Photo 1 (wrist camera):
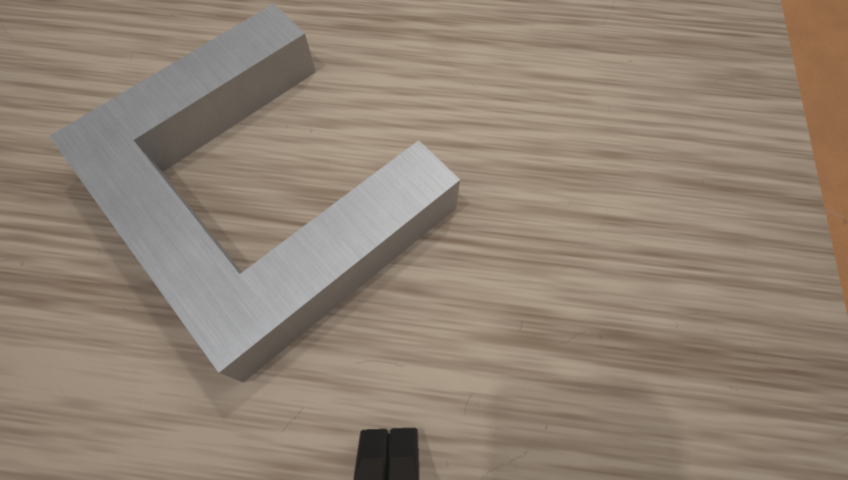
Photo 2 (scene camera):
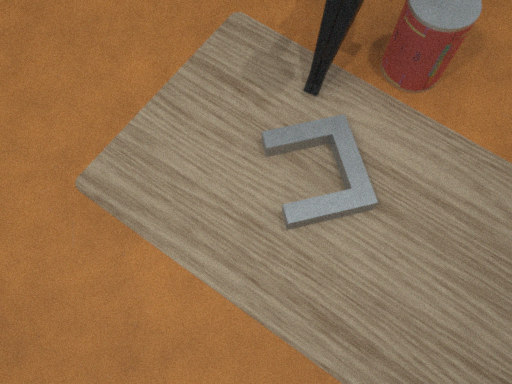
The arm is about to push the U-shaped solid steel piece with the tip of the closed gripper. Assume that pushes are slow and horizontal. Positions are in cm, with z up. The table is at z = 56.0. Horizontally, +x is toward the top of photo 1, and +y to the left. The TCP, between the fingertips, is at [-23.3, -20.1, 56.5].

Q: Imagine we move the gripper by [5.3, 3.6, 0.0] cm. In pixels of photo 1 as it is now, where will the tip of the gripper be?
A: [292, 280]

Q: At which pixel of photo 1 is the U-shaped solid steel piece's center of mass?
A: [237, 189]

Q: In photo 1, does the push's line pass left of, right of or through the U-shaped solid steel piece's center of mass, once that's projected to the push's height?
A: Through it

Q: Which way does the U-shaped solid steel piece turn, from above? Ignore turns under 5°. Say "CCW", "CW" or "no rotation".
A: no rotation
